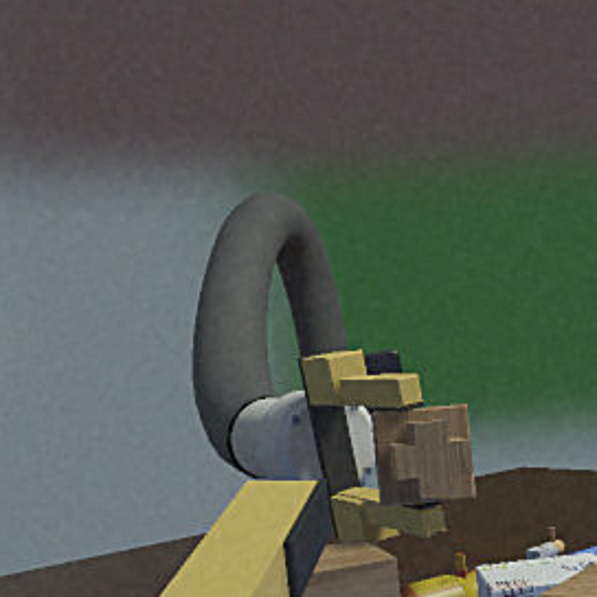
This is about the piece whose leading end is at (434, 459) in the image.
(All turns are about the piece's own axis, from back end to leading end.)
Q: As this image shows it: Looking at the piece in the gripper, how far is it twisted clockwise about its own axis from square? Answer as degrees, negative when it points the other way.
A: 6
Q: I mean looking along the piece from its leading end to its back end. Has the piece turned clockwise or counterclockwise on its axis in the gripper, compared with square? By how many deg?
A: Clockwise, 6 degrees
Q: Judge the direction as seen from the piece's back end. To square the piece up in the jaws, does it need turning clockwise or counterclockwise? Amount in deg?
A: Clockwise, 6 degrees
